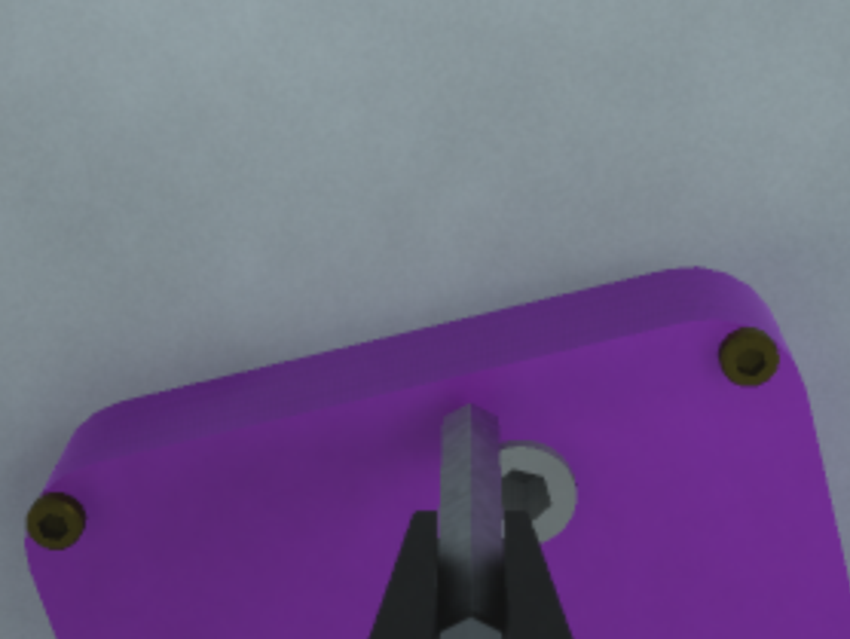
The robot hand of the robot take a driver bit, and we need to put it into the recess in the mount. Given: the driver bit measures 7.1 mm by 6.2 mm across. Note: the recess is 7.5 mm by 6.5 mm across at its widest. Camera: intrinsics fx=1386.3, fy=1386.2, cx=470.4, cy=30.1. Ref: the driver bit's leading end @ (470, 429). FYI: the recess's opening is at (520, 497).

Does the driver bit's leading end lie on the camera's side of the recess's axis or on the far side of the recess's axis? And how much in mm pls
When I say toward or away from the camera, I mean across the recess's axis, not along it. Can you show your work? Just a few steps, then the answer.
Tip at (470, 429), recess at (520, 497)
Gap along the axis ≈ 1.0 mm
Pushed straight in, it lands at (470, 424)
Its miss has a component of 74.0 px towards the camera
Scale that way ≈ 7.96 px/mm
Offset = 74.0 / 7.96 = 9.3 mm
So: Camera's side, 9.3 mm
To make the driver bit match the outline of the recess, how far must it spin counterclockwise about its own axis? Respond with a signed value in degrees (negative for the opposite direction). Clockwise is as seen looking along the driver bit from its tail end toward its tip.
15
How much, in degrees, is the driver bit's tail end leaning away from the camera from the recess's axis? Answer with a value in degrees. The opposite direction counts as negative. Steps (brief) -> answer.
Tip at (470, 429)
30 mm back along its center line: (470, 605)
If it were straight, that would be at (470, 605)
The difference has a component of 0.0 px towards the camera
At about 9.67 px/mm, that's 0.0 / 9.67 = 0.0 mm
Its tail end leans asin(0.0 / 30) = 0° that way
So: 0
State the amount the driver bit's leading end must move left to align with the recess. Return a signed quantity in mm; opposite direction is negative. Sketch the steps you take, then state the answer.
Tip at (470, 429), recess at (520, 497)
Gap along the axis ≈ 1.0 mm
Pushed straight in, it lands at (470, 424)
Its miss has a component of 47.1 px left
Scale that way ≈ 8.92 px/mm
Offset = 47.1 / 8.92 = 5.3 mm
So: -5.3
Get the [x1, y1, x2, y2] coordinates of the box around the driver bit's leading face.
[446, 406, 494, 452]
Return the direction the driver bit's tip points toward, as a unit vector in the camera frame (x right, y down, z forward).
[0.00, -0.25, 0.97]
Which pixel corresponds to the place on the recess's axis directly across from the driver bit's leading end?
(520, 502)
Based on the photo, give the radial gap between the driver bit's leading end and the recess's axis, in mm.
10.7 mm
